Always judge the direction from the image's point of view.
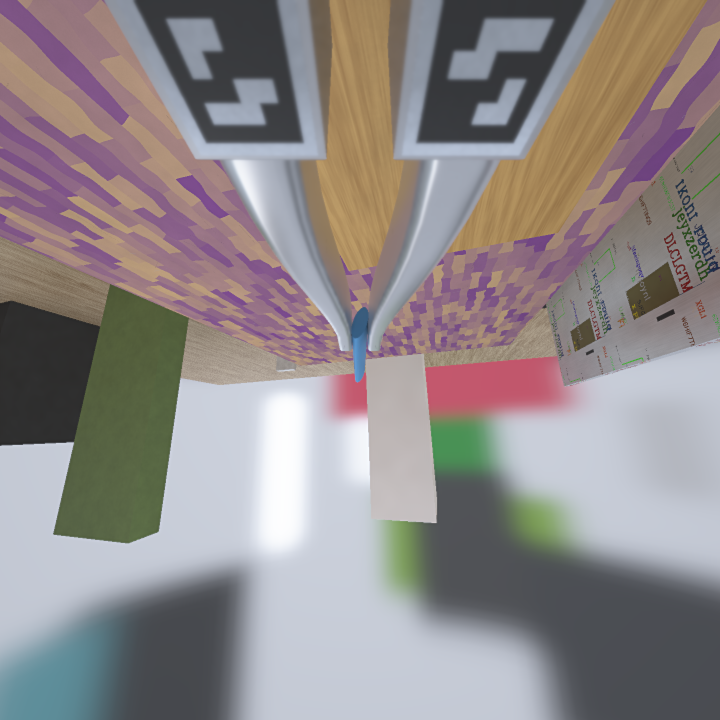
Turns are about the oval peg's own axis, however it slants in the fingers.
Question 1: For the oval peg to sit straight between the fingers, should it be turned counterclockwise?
yes
